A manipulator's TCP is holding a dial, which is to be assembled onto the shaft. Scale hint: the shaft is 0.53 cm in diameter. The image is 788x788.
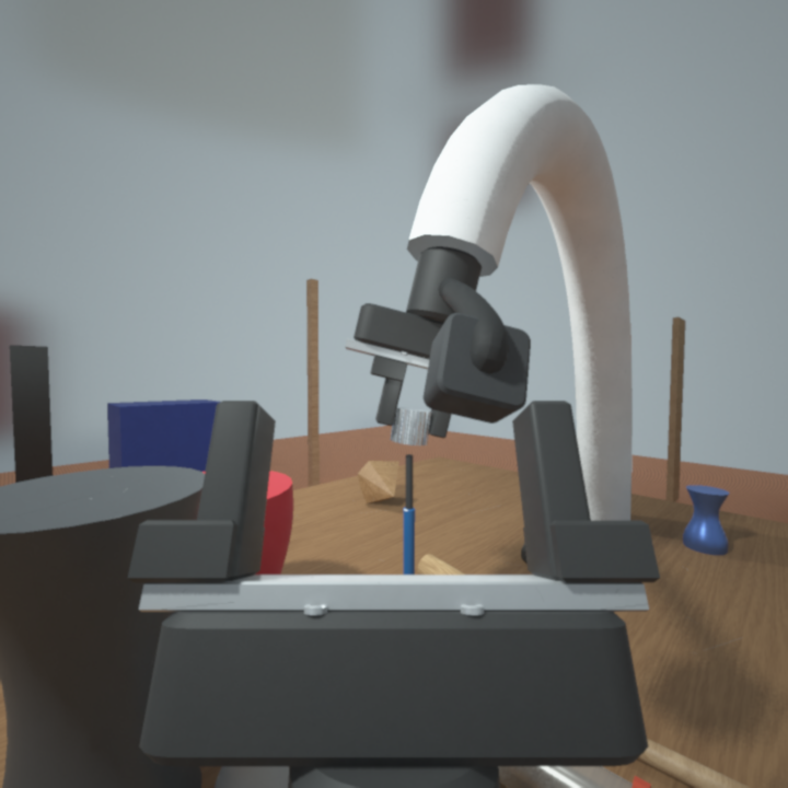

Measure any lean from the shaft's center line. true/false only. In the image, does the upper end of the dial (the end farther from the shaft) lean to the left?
false
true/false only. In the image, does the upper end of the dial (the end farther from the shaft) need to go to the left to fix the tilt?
true
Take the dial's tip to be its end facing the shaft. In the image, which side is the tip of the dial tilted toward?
Left
